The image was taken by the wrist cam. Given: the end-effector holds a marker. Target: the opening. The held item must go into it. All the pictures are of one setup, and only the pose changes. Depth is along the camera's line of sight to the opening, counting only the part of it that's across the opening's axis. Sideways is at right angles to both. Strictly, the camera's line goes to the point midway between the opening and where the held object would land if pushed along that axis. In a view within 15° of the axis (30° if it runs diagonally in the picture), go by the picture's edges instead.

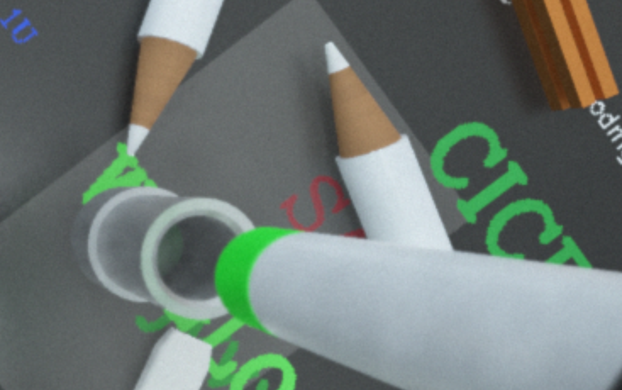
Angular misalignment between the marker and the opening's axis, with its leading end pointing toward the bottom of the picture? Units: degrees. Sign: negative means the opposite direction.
0
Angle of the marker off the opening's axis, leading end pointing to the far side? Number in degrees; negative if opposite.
0
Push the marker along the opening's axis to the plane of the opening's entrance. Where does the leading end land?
[201, 260]

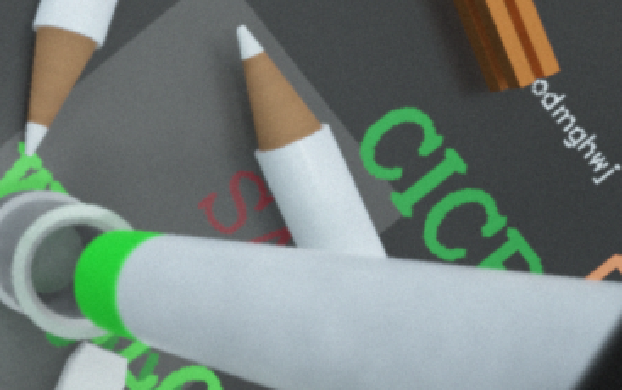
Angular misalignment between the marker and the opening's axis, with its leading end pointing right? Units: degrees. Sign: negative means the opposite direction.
-15
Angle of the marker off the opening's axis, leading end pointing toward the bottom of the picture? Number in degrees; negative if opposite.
0
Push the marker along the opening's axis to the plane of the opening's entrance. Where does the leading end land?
[97, 271]

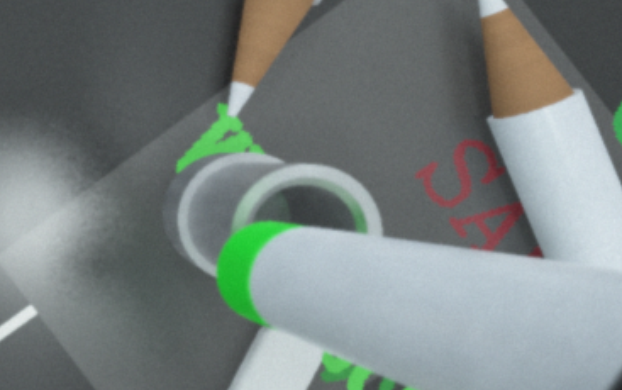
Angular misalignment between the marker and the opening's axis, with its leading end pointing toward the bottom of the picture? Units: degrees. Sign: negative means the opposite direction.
4
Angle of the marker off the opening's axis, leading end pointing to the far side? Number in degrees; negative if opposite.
-7
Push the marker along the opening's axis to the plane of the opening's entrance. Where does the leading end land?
[254, 266]

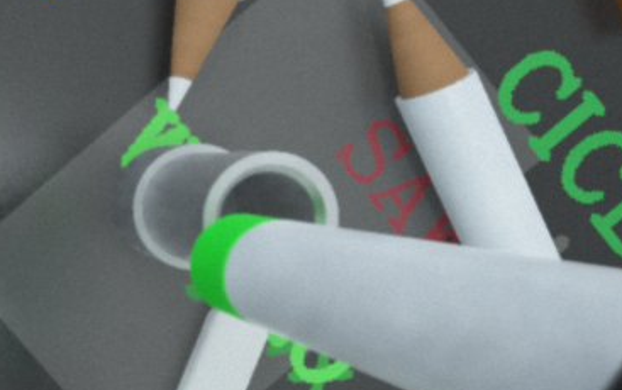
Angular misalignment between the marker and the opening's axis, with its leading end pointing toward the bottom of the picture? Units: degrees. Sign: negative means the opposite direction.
1
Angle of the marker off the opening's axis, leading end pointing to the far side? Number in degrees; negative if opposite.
-3
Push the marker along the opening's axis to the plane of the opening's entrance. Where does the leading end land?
[211, 255]

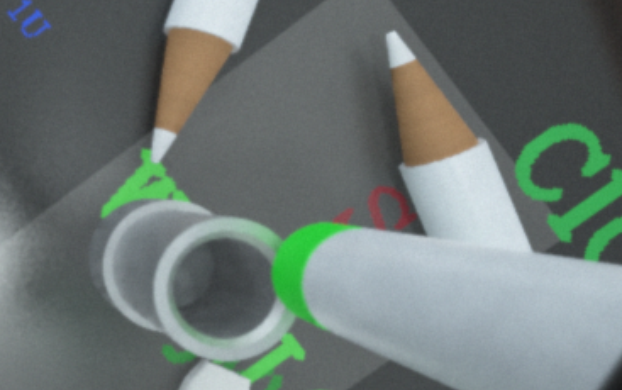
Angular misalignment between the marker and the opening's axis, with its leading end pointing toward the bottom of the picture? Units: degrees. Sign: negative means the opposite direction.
-1
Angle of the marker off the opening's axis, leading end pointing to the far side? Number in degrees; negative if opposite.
2
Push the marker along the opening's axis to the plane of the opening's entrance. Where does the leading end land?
[319, 271]

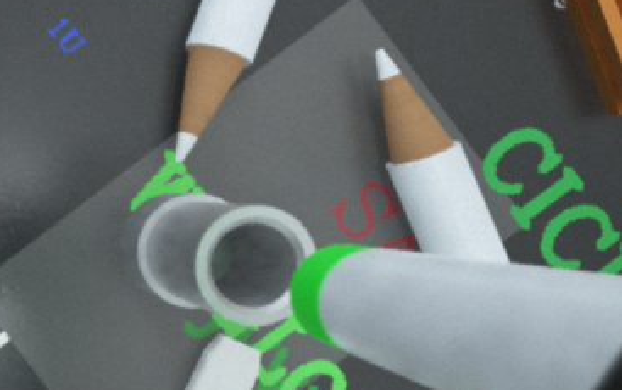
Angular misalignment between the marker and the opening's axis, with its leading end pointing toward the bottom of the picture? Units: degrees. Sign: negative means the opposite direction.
0
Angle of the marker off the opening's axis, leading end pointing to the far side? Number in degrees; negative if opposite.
6
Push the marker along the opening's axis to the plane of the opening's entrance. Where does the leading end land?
[265, 274]
